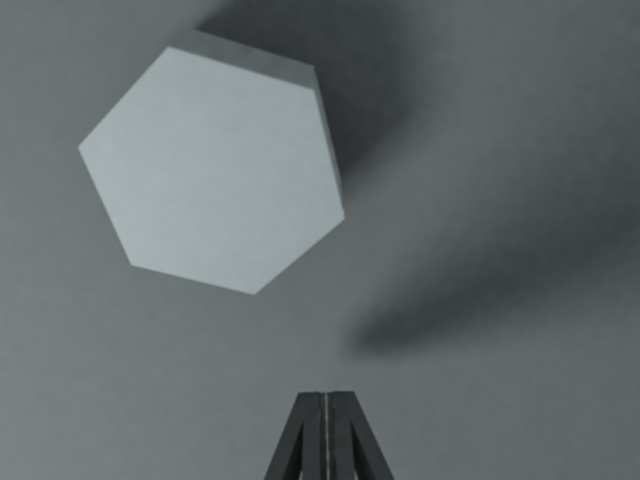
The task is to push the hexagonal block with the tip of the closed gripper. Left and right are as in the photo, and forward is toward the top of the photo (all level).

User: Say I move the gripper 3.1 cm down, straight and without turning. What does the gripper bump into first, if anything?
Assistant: The table
